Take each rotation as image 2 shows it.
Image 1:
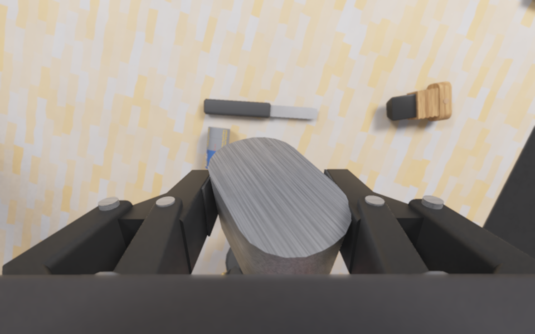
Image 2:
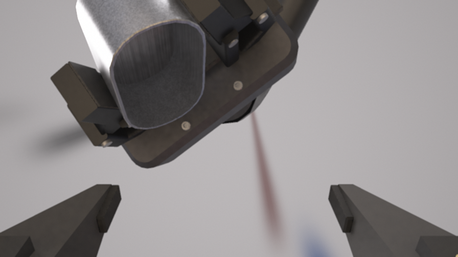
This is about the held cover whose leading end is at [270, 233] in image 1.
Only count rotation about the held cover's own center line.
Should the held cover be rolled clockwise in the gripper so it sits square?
No
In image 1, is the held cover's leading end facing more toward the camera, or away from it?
Away
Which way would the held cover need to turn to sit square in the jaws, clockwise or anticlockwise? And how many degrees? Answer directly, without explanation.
30° anticlockwise
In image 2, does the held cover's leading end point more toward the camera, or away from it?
Toward
